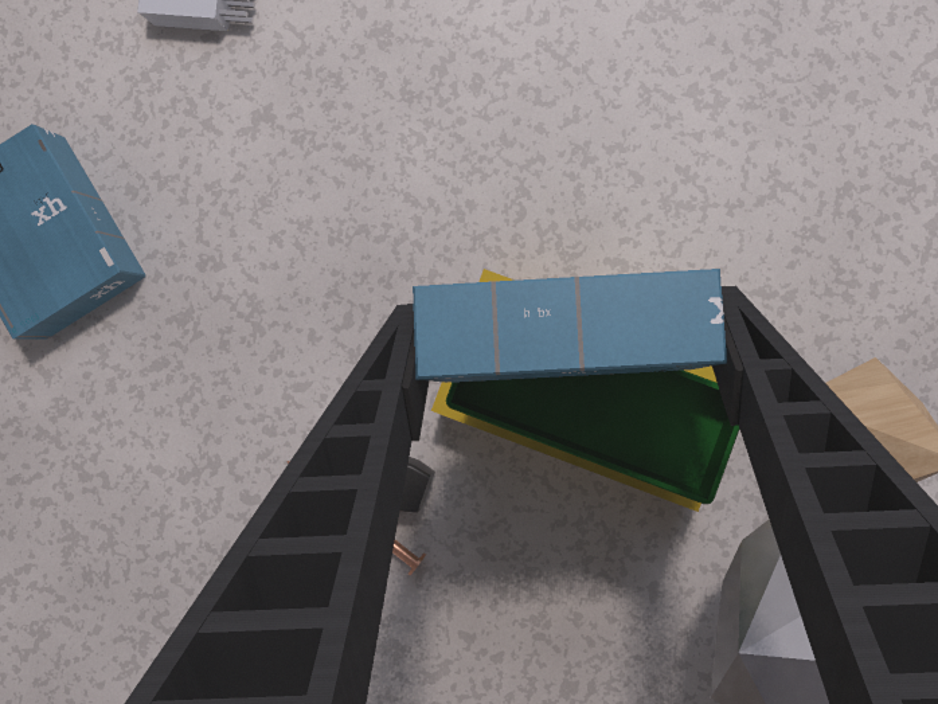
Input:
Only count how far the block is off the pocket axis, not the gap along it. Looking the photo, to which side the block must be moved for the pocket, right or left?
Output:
Right
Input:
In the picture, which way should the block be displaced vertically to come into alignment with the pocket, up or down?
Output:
Down
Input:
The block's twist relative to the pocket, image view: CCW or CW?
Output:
CCW
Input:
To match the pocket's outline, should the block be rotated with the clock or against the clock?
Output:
with
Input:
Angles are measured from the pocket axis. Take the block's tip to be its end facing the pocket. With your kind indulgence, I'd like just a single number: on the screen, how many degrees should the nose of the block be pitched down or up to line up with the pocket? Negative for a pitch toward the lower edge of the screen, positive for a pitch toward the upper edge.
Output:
+3.3°
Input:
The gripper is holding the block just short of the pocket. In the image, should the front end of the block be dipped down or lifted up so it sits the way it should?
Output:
up
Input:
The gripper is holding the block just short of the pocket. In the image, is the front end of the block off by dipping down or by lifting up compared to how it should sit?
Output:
down
